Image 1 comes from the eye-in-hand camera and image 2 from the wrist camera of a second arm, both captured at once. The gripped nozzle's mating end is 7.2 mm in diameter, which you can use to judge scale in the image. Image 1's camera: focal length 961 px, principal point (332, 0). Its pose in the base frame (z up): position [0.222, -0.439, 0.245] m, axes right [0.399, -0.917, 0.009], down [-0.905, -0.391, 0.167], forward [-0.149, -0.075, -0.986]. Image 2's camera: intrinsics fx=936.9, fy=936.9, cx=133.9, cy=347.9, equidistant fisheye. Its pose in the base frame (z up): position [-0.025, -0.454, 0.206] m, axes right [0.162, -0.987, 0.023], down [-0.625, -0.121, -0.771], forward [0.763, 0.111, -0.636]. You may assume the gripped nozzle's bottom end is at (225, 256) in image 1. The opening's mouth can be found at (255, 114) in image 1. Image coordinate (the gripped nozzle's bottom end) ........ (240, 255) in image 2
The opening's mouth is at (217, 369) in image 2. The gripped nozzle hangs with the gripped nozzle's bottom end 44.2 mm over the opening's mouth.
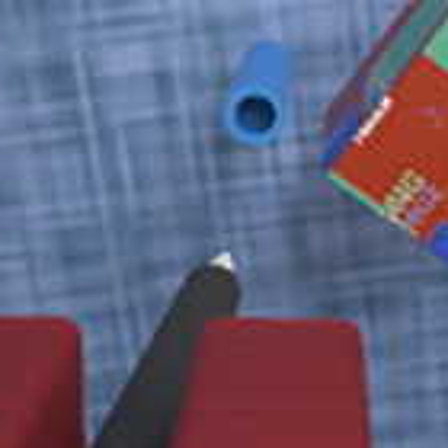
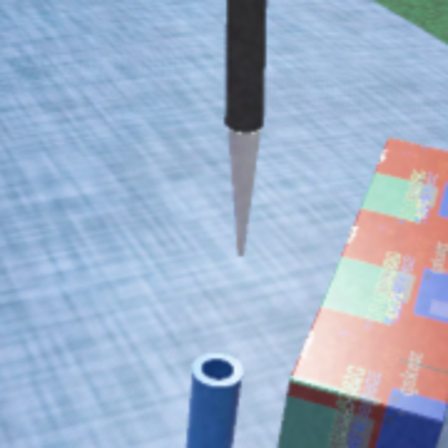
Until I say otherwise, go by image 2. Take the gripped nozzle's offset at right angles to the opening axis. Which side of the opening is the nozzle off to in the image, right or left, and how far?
Right, 2.6 mm
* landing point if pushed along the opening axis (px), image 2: (224, 400)
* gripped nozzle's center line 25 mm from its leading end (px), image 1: (213, 287)
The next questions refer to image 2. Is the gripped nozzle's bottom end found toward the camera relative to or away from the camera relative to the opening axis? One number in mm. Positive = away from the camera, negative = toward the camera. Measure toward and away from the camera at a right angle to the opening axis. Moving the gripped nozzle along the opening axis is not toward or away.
-12.0
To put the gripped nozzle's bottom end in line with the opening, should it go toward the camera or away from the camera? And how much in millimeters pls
12.0 mm away
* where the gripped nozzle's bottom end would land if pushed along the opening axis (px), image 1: (246, 168)
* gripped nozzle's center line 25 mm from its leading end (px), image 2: (243, 146)
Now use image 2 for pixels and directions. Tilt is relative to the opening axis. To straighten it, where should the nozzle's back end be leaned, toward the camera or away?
It should be leaned toward the camera.
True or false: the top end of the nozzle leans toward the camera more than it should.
False
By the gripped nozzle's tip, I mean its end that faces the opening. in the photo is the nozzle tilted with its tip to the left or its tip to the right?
right
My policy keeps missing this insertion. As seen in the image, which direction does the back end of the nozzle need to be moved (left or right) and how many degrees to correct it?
Right, 4 degrees
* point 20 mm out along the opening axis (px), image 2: (223, 308)
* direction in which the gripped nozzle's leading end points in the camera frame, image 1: [-0.04, 0.09, 1.00]
